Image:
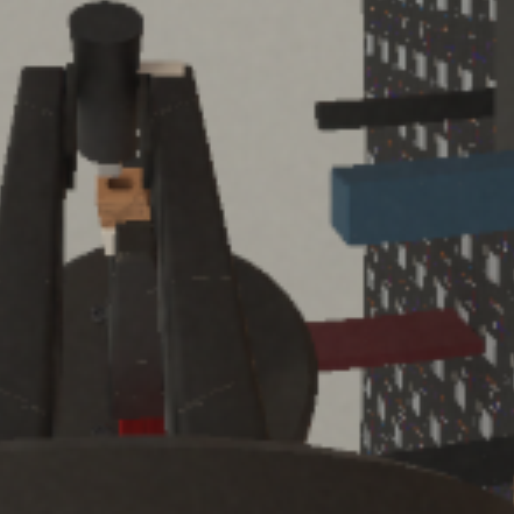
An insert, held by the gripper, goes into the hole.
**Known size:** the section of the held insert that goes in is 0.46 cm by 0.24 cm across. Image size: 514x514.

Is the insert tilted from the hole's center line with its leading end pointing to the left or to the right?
Left
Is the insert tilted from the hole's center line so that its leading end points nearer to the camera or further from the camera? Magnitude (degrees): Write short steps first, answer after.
Leading end at (108, 171)
30 mm back along its center line: (107, 88)
If it were straight, that would be at (93, 71)
The difference has a component of 17.9 px nearer to the camera
At about 5.22 px/mm, that's 17.9 / 5.22 = 3.4 mm
Its back end leans asin(3.4 / 30) = 7° that way, so its leading end points further from the camera
So: Further, 7°
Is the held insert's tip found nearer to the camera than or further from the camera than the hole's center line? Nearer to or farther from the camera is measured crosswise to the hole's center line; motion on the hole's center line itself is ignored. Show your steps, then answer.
Leading end at (108, 171), hole at (121, 183)
Gap along the axis ≈ 8.5 mm
Pushed straight in, it lands at (112, 194)
Its miss has a component of 10.1 px nearer to the camera
Scale that way ≈ 4.66 px/mm
Offset = 10.1 / 4.66 = 2.2 mm
So: Nearer
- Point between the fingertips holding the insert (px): (107, 80)
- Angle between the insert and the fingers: 68°
